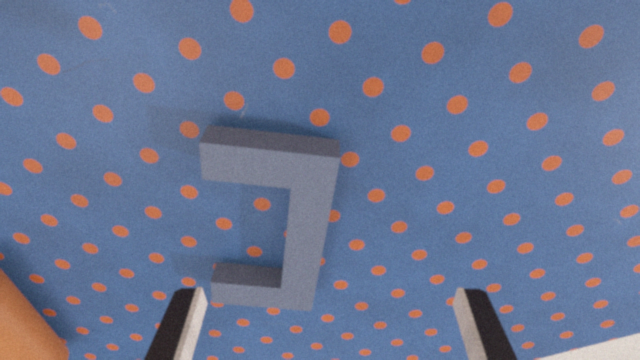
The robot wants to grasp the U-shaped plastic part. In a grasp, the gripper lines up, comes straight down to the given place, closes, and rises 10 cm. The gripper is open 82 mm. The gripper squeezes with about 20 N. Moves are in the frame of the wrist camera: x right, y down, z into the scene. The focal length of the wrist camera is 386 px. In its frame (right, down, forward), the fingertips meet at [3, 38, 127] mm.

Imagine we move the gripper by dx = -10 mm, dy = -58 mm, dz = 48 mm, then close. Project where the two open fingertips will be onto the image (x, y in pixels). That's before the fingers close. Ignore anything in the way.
[215, 135] and [395, 134]

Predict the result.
A finger hits the U-shaped plastic part on the way in.

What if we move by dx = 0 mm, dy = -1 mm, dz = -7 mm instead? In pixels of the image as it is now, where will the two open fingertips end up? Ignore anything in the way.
[198, 297] and [462, 297]

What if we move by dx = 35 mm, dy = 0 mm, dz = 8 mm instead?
[312, 287] and [548, 288]

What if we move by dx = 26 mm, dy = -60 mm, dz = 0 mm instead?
[284, 112] and [535, 110]

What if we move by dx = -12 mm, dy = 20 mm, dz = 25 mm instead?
[192, 325] and [400, 326]
